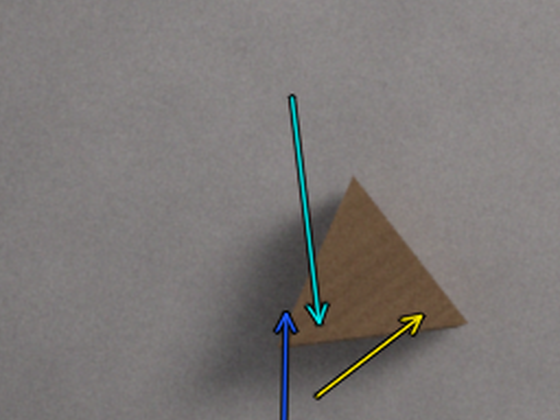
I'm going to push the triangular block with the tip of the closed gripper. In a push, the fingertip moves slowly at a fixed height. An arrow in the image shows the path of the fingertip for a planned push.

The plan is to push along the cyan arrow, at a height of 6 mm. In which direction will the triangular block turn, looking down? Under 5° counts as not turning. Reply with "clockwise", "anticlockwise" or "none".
anticlockwise
